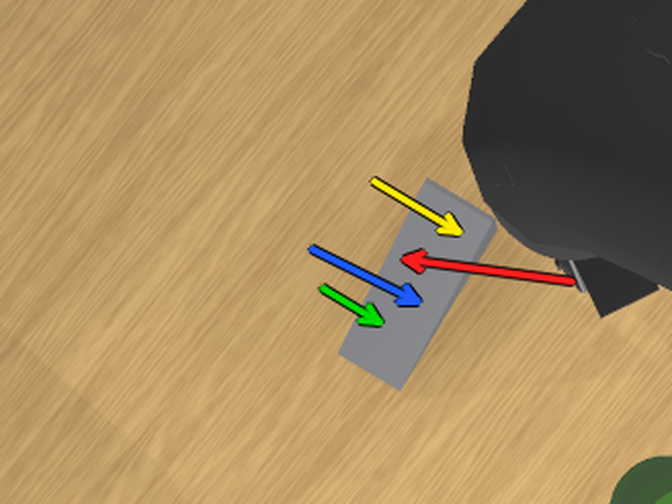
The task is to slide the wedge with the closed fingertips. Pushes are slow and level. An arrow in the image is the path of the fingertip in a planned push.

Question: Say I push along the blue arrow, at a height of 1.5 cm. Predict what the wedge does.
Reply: It slides, and turns counterclockwise by about 40° (seen from above).
